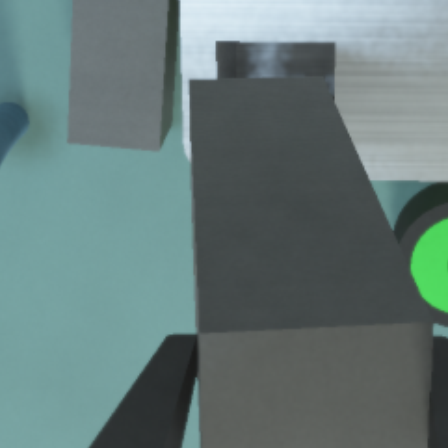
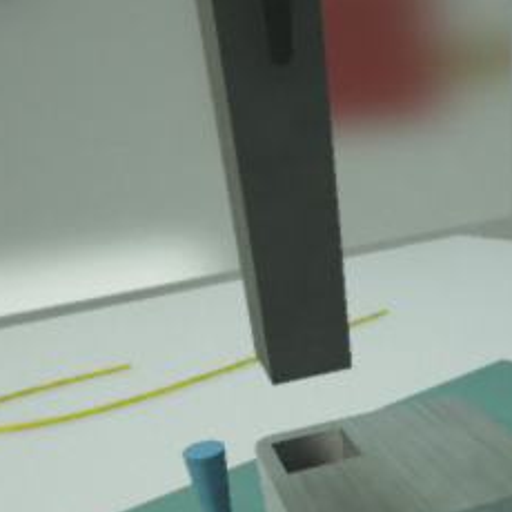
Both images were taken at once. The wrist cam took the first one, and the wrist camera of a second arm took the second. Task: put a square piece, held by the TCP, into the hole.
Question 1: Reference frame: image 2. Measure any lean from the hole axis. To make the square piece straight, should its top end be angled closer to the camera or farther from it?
It should be angled farther from the camera.

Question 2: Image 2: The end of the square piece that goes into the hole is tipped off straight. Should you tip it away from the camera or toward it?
toward

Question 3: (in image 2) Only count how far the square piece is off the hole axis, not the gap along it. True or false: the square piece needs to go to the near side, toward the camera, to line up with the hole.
True

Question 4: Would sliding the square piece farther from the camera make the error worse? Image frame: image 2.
Yes

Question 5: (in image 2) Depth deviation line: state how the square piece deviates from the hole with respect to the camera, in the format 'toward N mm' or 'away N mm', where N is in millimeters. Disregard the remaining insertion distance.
away 2 mm
